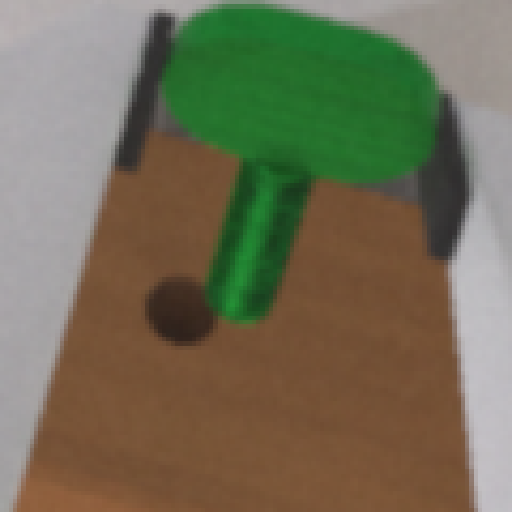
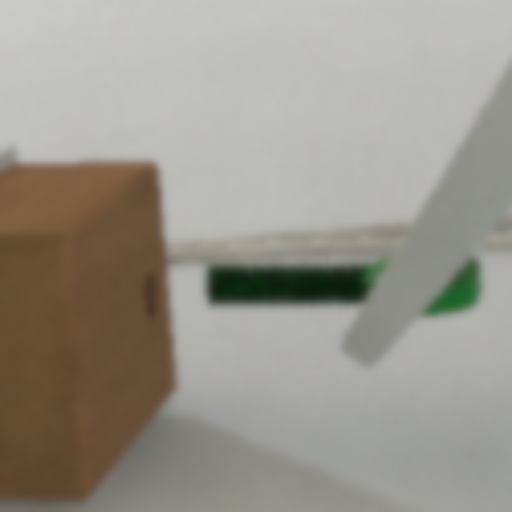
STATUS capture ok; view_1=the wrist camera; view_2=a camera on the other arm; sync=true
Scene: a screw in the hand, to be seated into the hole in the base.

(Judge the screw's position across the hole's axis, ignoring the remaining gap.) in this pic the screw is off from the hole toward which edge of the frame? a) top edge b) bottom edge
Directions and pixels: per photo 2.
a
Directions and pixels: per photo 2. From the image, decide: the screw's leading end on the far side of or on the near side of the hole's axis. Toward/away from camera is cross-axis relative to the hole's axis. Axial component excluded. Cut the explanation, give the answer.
near side
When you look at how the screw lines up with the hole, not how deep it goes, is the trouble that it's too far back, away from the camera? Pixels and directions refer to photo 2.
No
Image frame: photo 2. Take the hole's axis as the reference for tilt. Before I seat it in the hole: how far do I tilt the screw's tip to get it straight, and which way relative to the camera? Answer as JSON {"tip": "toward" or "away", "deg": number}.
{"tip": "away", "deg": 1.8}
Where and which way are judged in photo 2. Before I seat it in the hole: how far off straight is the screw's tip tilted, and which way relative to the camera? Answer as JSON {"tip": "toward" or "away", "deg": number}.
{"tip": "toward", "deg": 1.8}
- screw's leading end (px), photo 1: [240, 292]
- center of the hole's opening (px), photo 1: [181, 310]
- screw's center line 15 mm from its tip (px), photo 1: [278, 167]
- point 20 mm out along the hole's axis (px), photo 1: [236, 151]
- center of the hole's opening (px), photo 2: [150, 295]
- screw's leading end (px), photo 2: [209, 285]
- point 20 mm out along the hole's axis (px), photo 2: [328, 297]
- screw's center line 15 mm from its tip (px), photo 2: [347, 284]
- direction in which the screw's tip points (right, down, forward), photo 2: [-0.92, 0.06, 0.39]
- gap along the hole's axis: 7.6 mm
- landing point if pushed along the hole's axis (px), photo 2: [142, 285]
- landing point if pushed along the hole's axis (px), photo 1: [219, 348]
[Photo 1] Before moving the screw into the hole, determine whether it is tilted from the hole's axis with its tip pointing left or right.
right
